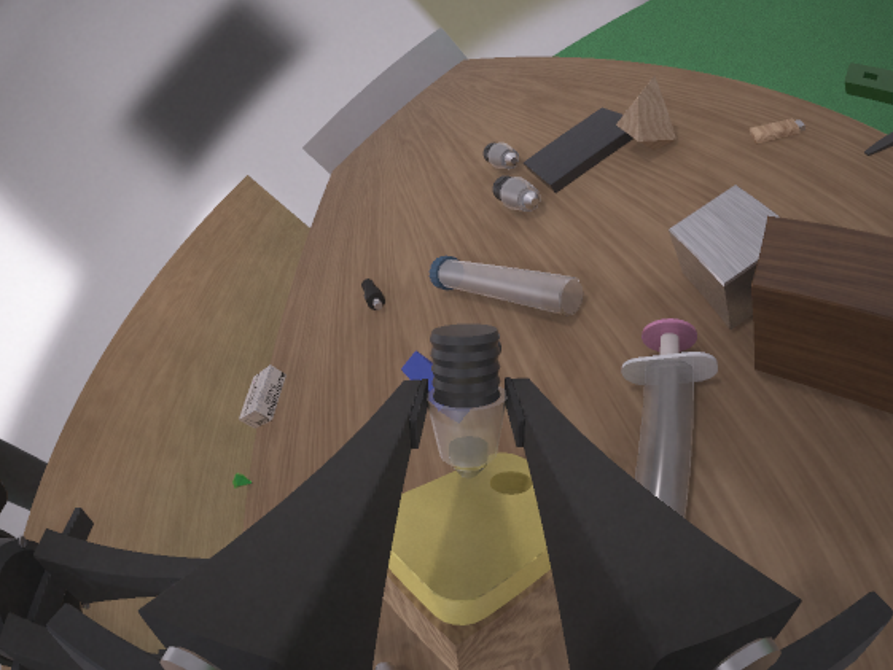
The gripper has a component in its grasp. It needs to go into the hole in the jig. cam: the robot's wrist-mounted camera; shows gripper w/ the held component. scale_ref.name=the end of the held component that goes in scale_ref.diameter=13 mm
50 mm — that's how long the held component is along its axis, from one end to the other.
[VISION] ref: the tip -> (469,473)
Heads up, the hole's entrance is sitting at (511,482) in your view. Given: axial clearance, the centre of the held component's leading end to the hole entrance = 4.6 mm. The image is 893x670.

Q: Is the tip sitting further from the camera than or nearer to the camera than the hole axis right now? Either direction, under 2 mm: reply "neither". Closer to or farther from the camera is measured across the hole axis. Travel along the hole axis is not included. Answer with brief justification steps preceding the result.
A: Tip at (469,473), hole at (511,482)
Gap along the axis ≈ 4.6 mm
Pushed straight in, it lands at (469,484)
Its miss has a component of 1.5 px nearer to the camera
Scale that way ≈ 1.59 px/mm
Offset = 1.5 / 1.59 = 0.9 mm
Final answer: neither
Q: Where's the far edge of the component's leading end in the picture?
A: (469,469)
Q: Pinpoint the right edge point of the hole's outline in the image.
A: (532,481)
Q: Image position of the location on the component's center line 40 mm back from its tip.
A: (465,361)
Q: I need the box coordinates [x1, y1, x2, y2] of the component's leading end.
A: [460, 469, 477, 478]
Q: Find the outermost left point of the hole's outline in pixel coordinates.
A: (489,482)
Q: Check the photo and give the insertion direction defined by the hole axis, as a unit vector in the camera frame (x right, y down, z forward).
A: [0.03, 0.98, 0.20]
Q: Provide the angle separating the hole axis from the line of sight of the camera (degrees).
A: 56 deg
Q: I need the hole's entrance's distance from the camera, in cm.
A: 13.6 cm
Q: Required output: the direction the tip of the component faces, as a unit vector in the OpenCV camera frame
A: [0.03, 0.98, 0.20]
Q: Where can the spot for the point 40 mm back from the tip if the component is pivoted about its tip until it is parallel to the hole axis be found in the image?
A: (465,361)
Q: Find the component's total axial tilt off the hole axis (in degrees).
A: 0 deg
